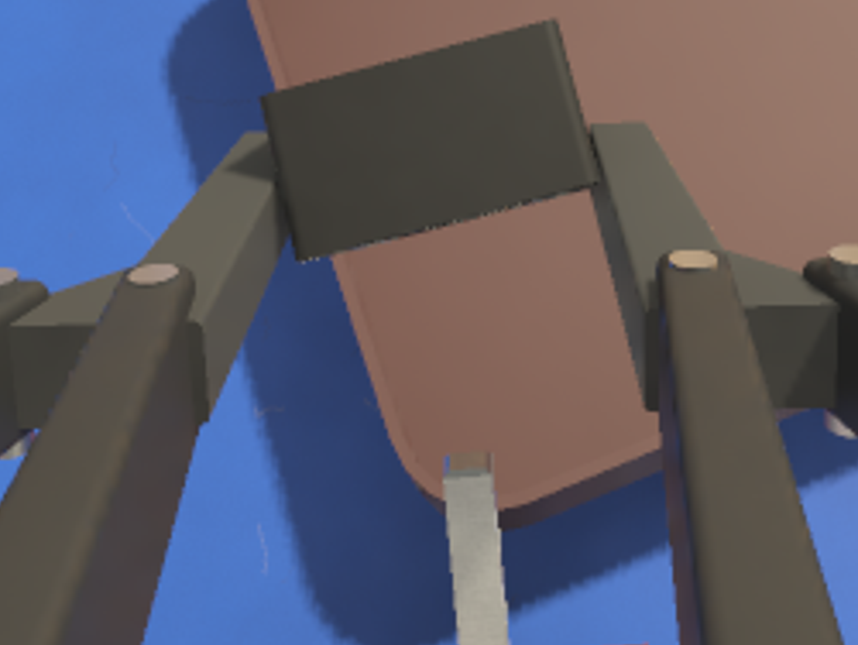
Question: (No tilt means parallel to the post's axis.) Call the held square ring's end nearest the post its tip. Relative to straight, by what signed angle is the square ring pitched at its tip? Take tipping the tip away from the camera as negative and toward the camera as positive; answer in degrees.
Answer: +16°

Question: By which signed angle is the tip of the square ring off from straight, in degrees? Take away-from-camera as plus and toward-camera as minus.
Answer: -16°

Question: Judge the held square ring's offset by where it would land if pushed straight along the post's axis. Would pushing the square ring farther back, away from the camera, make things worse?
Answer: No

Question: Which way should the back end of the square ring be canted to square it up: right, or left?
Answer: It should be canted right.

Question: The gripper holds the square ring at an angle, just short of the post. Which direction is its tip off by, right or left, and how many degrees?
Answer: Right, 9 degrees

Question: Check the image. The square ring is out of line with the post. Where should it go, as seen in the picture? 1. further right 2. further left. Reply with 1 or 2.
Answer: 2

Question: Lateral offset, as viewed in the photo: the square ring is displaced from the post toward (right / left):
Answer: Right
